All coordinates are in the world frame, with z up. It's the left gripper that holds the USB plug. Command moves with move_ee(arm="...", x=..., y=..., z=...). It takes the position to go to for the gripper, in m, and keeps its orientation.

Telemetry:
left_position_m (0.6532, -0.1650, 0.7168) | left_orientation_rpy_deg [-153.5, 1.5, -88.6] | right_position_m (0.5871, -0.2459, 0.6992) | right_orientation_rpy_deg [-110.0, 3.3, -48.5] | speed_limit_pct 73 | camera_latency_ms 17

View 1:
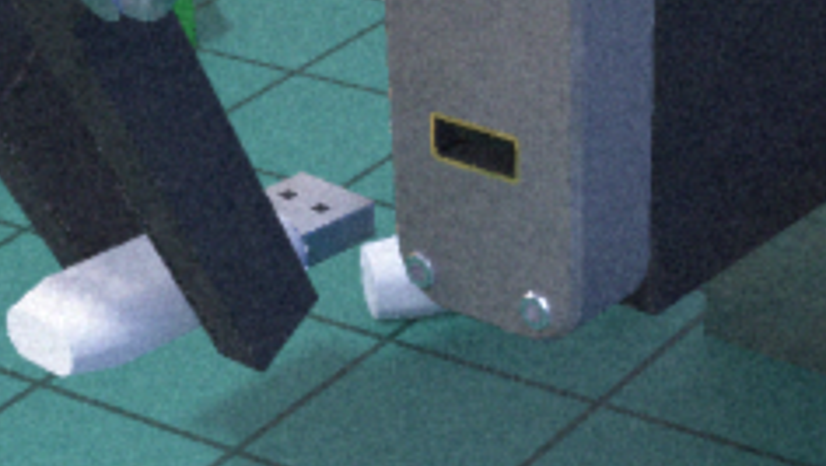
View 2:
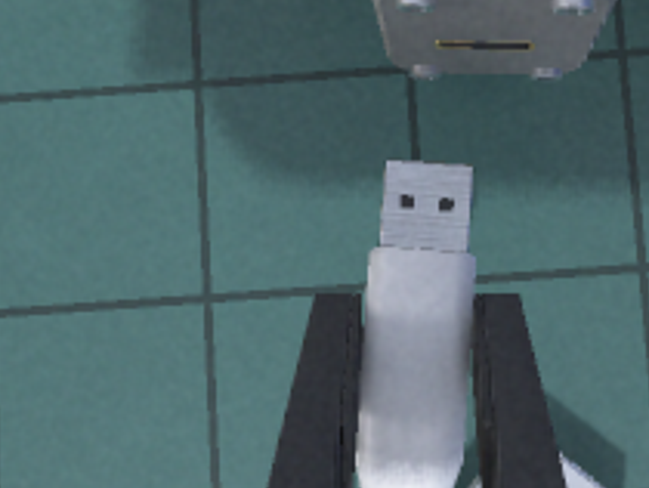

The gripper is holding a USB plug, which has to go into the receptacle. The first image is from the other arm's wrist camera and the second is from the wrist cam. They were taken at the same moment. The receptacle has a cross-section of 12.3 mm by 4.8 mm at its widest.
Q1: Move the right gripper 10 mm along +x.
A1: move_ee(arm="right", x=0.5971, y=-0.2459, z=0.6992)
